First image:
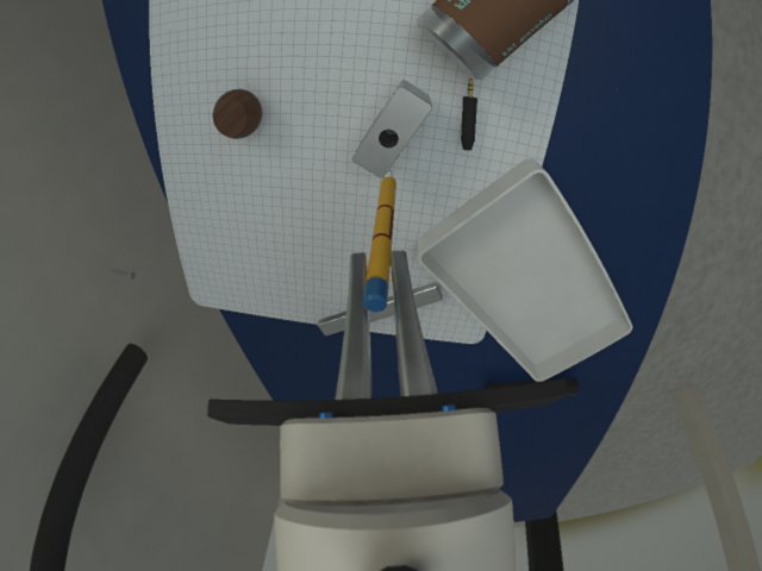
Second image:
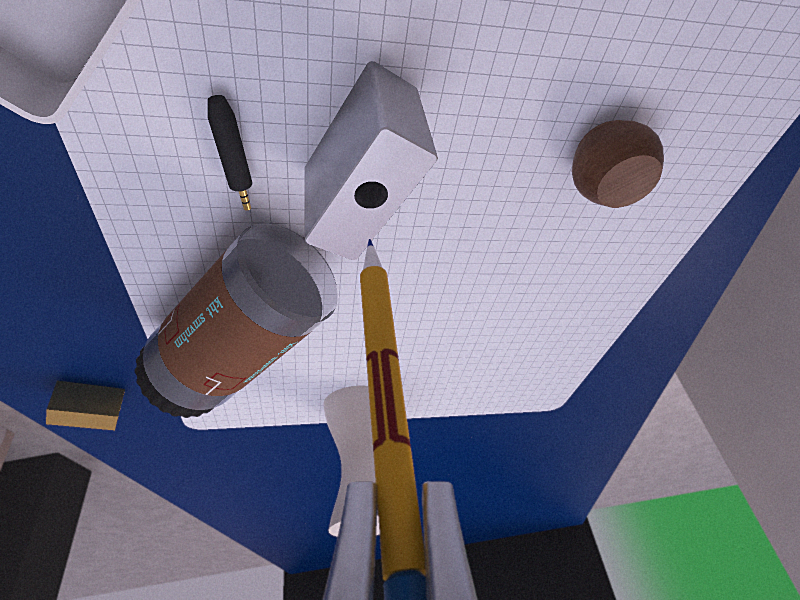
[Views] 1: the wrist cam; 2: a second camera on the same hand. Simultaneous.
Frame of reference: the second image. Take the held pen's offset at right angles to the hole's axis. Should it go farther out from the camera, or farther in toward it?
Farther out from the camera, 9.8 mm.
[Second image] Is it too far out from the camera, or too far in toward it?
Too far in toward the camera, 9.8 mm.
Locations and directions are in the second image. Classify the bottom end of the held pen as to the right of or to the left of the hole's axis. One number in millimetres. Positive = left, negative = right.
+2.5
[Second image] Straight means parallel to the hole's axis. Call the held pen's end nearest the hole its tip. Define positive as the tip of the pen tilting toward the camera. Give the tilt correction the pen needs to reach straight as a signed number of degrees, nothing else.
5
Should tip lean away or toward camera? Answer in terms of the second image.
toward
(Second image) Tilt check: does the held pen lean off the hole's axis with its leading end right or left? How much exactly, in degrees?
Right, 1°
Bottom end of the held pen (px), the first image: (390, 170)
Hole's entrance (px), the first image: (388, 138)
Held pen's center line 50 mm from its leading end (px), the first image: (384, 217)
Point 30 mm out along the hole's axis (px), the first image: (384, 152)
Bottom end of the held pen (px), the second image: (369, 240)
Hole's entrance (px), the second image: (371, 195)
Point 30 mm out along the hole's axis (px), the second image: (379, 253)
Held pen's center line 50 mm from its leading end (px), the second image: (384, 374)
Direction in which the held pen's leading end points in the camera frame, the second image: [-0.11, -0.71, 0.69]
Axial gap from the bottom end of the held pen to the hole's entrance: 33.4 mm
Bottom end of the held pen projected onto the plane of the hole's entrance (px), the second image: (361, 173)
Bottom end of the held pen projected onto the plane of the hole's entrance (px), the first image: (393, 153)
